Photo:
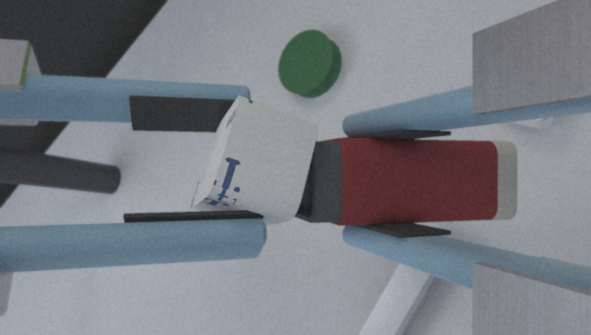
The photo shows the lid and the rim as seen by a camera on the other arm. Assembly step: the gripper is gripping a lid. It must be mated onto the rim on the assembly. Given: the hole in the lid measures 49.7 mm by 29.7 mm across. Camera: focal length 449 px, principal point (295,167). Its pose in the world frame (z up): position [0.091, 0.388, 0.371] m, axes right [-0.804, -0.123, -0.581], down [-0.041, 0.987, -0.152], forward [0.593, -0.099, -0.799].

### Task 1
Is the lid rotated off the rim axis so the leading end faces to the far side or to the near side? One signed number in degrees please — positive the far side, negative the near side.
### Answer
1
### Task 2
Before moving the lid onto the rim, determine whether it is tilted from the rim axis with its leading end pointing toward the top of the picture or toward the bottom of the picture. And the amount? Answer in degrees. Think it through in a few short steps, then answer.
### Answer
Leading end at (283,180)
20 mm back along its center line: (232,164)
If it were straight, that would be at (229,181)
The difference has a component of 17.3 px toward the top of the picture
At about 2.78 px/mm, that's 17.3 / 2.78 = 6.2 mm
Its tail end leans asin(6.2 / 20) = 18° that way, so its leading end points toward the bottom of the picture
Answer: Down, 18°
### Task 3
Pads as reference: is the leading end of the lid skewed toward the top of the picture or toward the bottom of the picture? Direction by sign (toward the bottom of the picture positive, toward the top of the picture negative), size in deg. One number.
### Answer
15
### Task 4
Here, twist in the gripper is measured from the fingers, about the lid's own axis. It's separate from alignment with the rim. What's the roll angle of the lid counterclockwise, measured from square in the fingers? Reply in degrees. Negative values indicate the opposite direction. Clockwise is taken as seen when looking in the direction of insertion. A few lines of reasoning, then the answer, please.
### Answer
Across its leading end, its midline runs from (271,225) to (294,139)
Square in the fingers, that would run from (277,221) to (288,145)
So it's rolled about 21° clockwise
Answer: -21
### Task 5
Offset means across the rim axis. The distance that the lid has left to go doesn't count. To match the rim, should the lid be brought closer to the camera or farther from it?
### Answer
Farther
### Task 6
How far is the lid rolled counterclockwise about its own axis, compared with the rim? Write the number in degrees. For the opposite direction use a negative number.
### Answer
11
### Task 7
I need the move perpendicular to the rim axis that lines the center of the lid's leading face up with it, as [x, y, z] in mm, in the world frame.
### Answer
[5.1, -0.3, -3.9]
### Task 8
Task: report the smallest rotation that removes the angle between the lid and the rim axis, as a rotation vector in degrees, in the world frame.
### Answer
[-14, 1, 11]
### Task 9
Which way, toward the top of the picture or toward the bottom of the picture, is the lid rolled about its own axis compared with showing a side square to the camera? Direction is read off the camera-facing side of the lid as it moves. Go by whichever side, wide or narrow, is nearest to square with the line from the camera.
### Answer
Up
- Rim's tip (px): (295,180)
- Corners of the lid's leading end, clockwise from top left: (273,153), (321,119), (296,219), (252,229)
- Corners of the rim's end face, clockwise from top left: (279,146), (315,140), (315,224), (279,211)
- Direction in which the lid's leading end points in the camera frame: [0.91, 0.31, 0.27]
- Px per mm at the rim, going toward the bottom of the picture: 2.6
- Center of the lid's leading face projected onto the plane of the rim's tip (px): (299,180)
